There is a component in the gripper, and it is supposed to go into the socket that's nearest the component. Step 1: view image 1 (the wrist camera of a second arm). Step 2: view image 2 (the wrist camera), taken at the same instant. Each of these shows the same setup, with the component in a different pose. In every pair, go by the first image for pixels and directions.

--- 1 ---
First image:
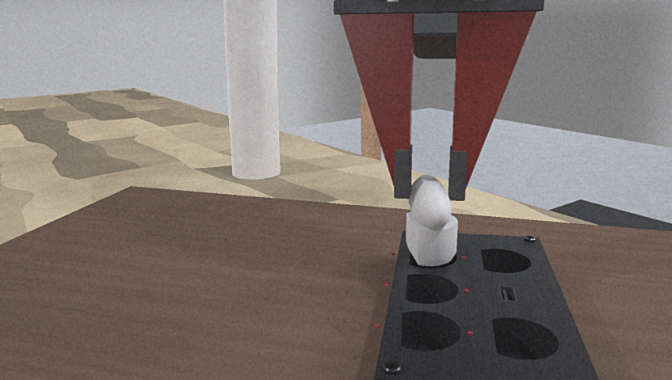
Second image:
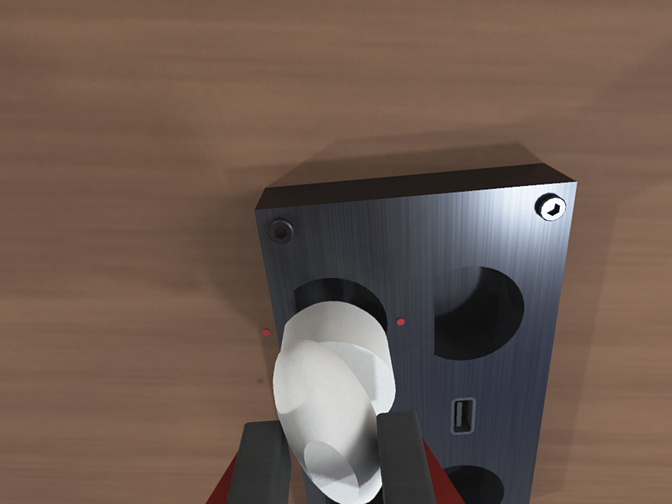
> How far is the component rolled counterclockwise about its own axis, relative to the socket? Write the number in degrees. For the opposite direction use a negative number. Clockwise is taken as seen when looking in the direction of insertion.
17
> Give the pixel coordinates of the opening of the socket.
(427, 256)
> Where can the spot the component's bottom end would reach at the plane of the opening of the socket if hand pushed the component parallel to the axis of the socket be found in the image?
(427, 258)
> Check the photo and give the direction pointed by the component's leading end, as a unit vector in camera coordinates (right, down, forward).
[0.02, 0.96, 0.29]

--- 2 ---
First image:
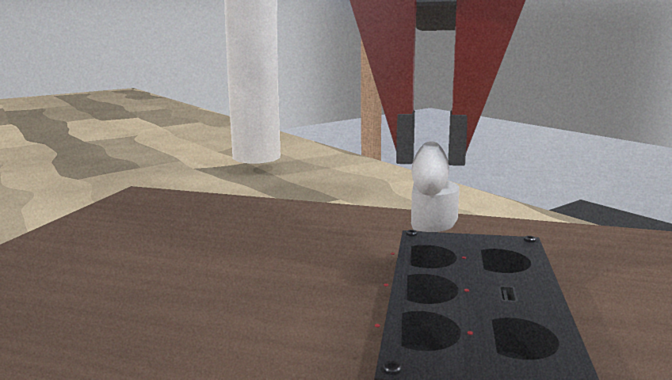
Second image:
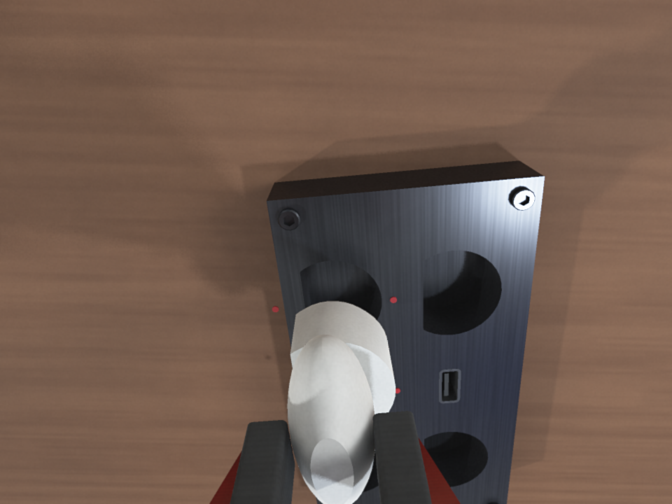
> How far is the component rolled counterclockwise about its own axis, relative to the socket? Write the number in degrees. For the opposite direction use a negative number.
0
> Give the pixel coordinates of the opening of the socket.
(427, 256)
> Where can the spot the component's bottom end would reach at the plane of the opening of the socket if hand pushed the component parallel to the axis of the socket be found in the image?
(427, 256)
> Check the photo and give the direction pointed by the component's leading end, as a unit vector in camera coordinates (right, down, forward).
[0.02, 0.96, 0.29]
